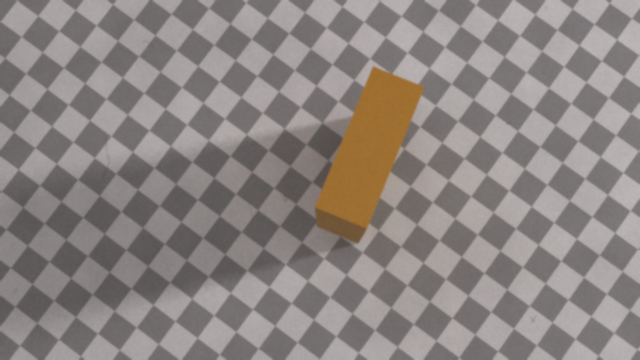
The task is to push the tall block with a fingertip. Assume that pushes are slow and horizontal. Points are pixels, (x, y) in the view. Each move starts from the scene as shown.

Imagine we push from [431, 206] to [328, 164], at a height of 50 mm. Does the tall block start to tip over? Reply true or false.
true

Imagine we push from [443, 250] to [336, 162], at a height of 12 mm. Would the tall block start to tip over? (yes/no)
no

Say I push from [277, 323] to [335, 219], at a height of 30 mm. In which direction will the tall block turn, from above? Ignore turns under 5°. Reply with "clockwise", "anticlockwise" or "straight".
straight

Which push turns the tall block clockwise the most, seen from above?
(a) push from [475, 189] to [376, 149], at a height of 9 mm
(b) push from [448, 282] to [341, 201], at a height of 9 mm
(b)
